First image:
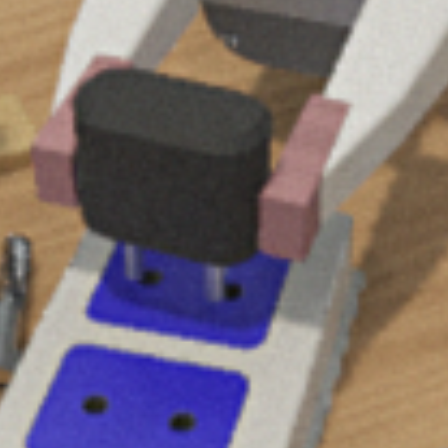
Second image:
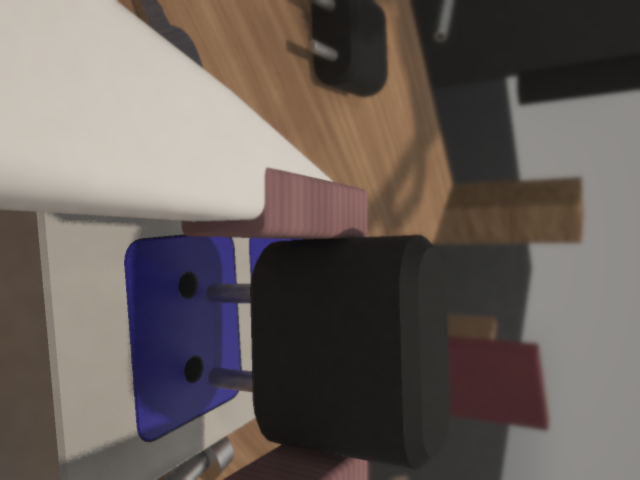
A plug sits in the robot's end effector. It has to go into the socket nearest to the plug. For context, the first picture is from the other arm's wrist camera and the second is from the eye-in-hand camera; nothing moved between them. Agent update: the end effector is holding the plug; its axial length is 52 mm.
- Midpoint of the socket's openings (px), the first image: [189, 284]
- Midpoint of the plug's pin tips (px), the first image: [174, 285]
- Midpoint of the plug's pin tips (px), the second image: [212, 334]
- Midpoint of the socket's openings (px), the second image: [191, 327]
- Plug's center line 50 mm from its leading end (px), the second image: [425, 349]
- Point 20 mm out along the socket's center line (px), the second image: [264, 334]
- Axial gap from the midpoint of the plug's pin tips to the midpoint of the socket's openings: 2.7 mm
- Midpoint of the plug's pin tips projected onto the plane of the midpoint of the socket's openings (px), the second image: [203, 333]
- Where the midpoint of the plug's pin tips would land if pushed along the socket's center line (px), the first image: [175, 294]
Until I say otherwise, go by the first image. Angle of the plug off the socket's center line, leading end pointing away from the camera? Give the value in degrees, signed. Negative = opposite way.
0
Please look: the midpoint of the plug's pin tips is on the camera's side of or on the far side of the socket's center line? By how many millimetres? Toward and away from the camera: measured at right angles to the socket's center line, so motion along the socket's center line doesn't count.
Camera's side, 2.8 mm
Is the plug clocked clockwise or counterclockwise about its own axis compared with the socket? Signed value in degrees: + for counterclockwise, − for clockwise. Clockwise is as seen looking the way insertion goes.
-5
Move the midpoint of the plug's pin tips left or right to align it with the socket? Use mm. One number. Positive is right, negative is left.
3.4
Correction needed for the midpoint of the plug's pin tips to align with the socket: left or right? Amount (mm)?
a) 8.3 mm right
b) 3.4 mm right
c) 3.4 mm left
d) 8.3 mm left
b
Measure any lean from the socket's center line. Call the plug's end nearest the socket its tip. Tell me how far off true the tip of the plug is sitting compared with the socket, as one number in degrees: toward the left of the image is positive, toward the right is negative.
2°
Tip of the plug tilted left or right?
Left
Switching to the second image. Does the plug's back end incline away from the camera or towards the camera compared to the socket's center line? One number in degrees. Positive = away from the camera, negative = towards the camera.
-1
